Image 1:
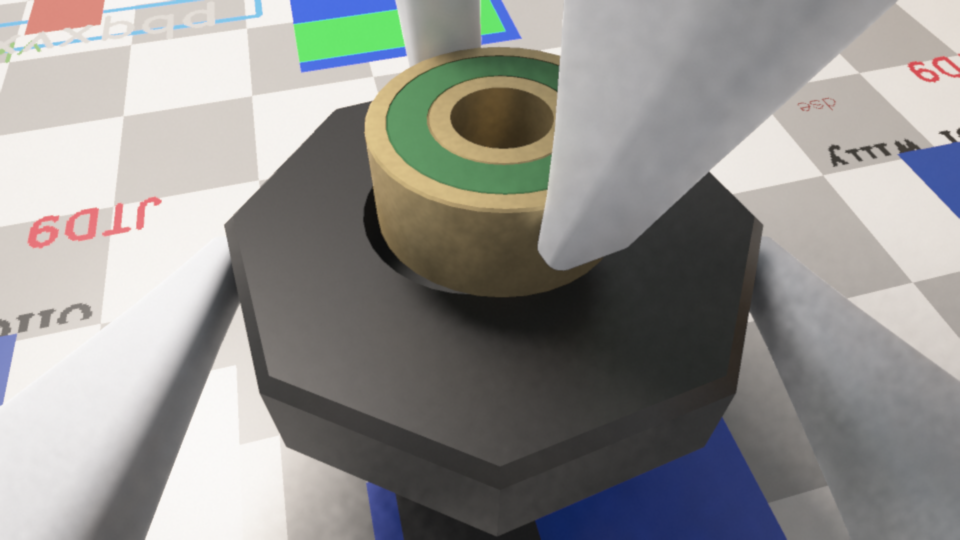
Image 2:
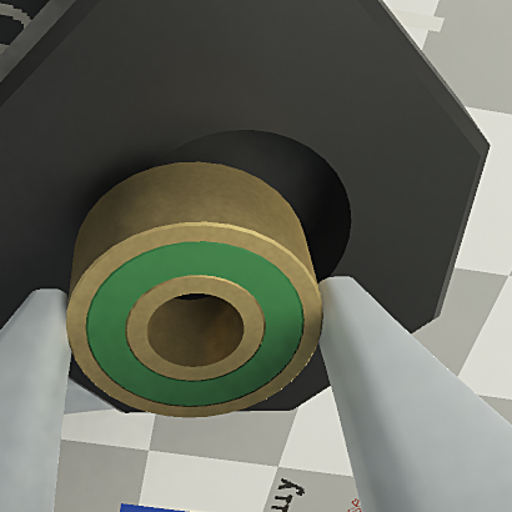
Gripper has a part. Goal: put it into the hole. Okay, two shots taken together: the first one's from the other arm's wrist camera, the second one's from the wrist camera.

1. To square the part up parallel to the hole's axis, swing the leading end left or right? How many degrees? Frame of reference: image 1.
0.0°

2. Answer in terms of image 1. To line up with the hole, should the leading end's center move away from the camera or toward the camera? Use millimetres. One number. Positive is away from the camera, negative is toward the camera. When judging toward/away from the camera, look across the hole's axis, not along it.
+6

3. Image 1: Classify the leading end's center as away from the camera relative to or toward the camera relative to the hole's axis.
Toward
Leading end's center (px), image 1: [498, 203]
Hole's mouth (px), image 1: [474, 207]
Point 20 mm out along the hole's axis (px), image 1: [474, 91]
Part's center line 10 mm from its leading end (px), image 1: [500, 143]
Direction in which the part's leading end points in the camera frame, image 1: [0.00, 0.67, 0.75]
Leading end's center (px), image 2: [190, 265]
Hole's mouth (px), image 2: [237, 234]
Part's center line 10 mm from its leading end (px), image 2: [194, 311]
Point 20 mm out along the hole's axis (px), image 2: [251, 324]
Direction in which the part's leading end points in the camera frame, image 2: [-0.05, -0.65, 0.75]
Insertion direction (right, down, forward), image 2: [-0.05, -0.65, 0.75]
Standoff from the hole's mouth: 7 mm
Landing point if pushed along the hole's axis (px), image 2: [188, 238]
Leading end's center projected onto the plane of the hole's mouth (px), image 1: [497, 238]
